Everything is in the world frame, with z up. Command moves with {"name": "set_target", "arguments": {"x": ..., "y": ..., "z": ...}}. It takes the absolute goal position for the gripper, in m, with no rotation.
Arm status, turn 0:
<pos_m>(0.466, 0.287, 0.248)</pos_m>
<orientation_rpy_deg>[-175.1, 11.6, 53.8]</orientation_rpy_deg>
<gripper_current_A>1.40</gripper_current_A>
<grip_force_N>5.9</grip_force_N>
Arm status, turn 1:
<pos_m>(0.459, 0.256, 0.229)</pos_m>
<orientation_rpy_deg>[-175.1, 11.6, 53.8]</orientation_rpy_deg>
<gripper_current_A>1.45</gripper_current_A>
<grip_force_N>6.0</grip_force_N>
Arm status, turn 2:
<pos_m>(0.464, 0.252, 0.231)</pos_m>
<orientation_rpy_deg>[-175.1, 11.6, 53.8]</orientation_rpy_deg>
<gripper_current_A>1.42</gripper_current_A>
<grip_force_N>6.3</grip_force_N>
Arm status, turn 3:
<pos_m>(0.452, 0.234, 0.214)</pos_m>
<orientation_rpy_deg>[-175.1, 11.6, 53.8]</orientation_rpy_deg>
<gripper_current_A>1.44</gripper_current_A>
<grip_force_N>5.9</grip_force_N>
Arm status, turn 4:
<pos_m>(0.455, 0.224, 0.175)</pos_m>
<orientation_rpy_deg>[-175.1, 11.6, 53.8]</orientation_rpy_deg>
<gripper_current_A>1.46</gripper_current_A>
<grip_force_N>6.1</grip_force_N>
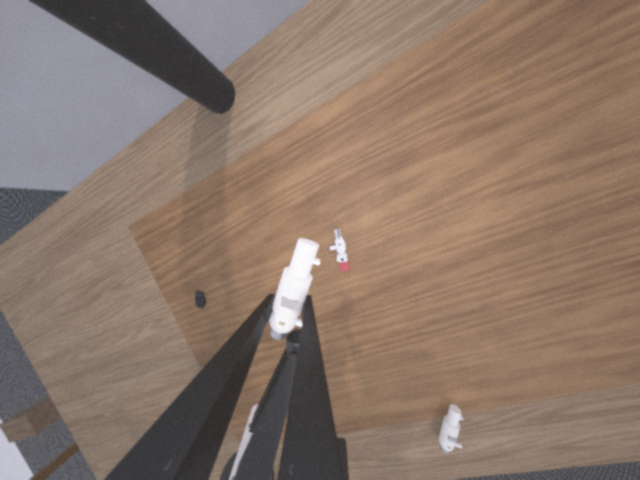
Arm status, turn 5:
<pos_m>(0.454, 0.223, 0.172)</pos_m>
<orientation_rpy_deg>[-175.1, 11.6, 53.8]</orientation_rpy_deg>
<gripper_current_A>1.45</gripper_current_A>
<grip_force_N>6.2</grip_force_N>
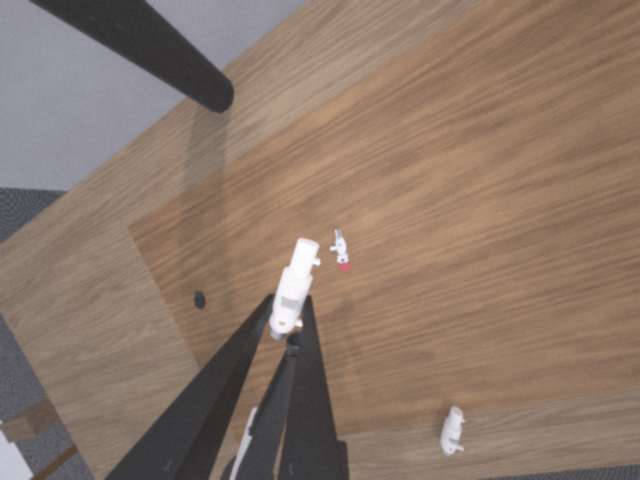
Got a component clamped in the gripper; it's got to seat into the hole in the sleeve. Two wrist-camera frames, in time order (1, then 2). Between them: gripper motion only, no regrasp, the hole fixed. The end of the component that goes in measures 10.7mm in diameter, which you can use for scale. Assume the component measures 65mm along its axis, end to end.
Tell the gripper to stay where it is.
{"name": "set_target", "arguments": {"x": 0.454, "y": 0.223, "z": 0.172}}
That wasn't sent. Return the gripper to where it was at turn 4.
{"name": "set_target", "arguments": {"x": 0.455, "y": 0.224, "z": 0.175}}
